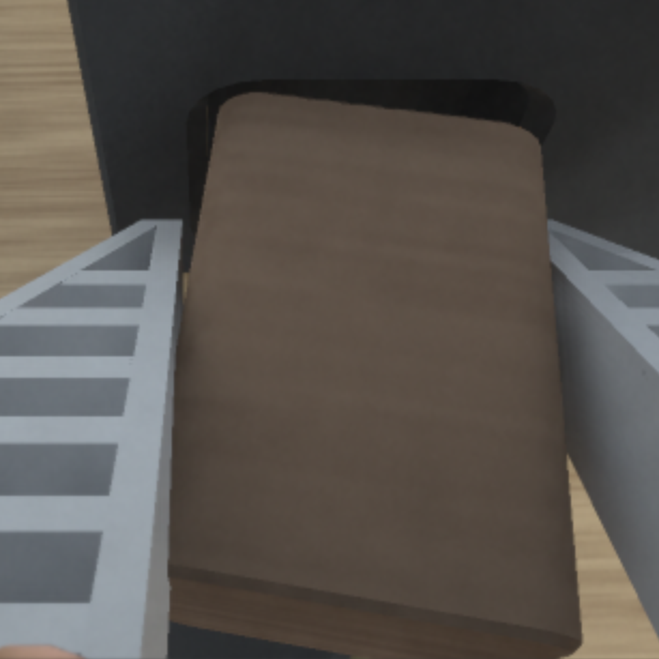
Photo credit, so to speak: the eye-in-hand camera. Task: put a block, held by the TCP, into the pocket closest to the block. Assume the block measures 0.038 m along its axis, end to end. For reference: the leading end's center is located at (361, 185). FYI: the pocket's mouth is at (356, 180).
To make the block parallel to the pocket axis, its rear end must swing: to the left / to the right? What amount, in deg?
right, 8.7 deg
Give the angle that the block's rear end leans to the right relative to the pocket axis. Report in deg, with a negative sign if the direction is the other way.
-8.7
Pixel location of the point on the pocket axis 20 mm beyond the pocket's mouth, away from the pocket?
(378, 372)
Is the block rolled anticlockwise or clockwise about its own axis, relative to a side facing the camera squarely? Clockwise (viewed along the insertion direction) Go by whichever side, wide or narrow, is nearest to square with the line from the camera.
clockwise
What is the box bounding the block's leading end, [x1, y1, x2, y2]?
[223, 87, 542, 263]
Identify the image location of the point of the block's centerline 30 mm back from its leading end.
(342, 512)
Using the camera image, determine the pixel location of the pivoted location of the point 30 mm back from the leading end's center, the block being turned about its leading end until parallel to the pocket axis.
(400, 516)
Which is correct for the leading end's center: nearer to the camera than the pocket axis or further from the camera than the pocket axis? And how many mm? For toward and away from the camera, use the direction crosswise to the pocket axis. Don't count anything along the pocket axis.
nearer, 3.0 mm
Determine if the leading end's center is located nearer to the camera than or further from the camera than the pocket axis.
nearer
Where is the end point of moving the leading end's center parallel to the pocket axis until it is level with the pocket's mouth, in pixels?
(359, 164)
